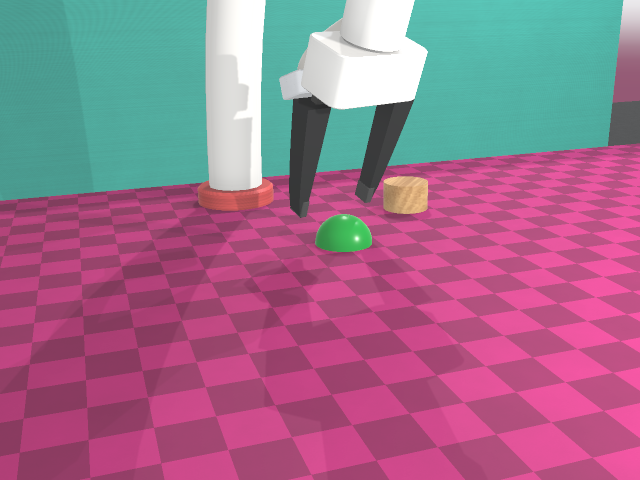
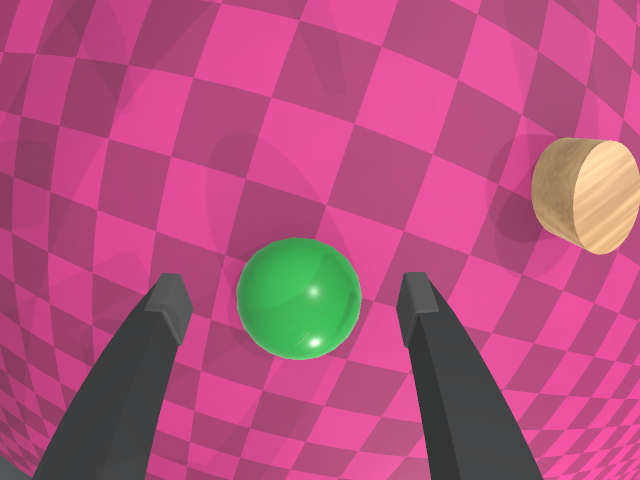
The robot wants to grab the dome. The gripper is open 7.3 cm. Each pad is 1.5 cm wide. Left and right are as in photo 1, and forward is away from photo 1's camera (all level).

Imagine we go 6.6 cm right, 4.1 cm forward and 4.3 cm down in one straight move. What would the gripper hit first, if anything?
The dome
